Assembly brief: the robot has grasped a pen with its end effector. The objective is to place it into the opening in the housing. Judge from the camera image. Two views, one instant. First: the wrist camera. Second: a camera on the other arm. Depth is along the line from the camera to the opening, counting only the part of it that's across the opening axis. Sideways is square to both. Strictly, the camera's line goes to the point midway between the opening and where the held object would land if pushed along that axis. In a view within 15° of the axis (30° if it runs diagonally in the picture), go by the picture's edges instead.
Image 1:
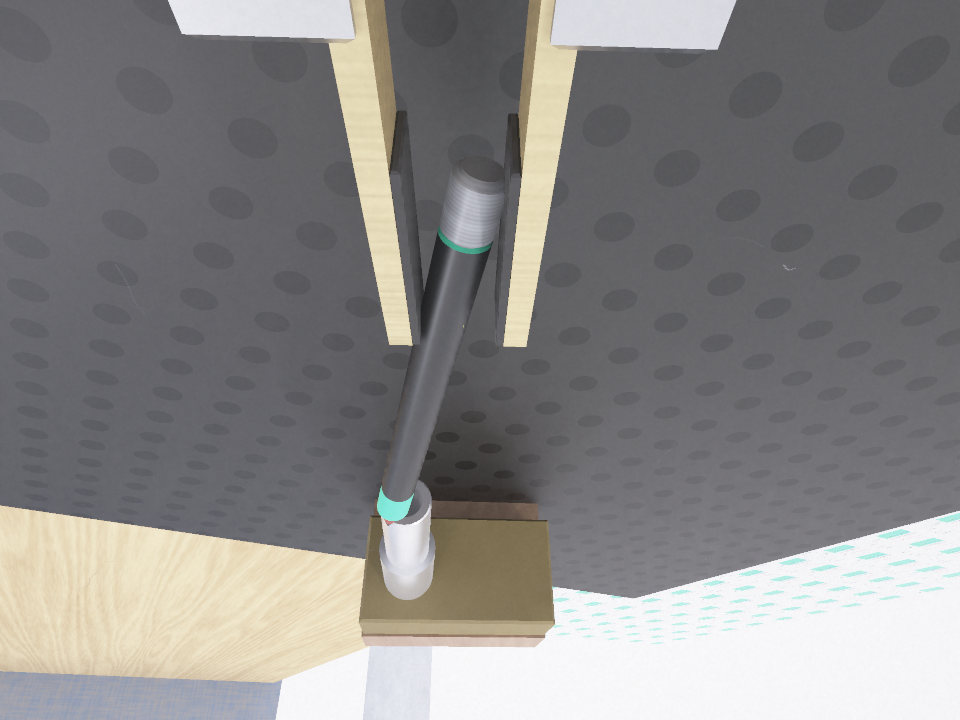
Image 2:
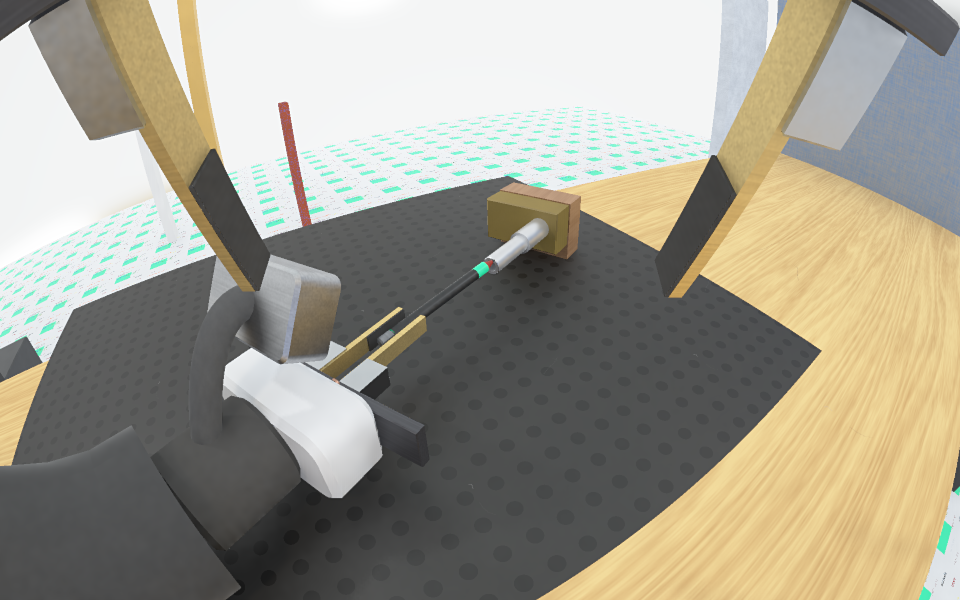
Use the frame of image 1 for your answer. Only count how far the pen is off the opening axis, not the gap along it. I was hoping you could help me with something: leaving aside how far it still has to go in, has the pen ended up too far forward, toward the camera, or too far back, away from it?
forward
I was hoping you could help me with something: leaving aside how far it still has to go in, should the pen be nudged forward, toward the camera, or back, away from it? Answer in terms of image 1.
back
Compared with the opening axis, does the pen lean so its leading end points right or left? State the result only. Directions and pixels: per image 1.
Left
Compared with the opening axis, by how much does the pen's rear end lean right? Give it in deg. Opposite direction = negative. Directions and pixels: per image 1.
9
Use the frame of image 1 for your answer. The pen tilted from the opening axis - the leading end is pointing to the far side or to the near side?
Near side
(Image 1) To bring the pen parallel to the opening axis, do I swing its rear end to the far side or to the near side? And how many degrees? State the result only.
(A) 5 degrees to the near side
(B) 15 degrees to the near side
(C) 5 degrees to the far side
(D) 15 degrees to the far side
A
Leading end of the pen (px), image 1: x=388, y=524
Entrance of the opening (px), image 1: x=405, y=500
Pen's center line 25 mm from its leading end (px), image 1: x=401, y=473
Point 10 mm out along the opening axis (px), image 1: x=404, y=485
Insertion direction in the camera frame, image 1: [-0.10, 0.56, 0.82]
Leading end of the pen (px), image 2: x=494, y=259
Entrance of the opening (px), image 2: x=490, y=266
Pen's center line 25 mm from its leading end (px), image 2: x=469, y=278
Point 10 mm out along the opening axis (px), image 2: x=482, y=272
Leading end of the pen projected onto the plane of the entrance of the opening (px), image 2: x=495, y=259
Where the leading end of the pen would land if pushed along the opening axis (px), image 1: x=388, y=525
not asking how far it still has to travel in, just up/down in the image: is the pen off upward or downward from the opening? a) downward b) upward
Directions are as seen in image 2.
b
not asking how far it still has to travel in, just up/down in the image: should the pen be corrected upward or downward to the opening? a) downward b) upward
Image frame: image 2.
a
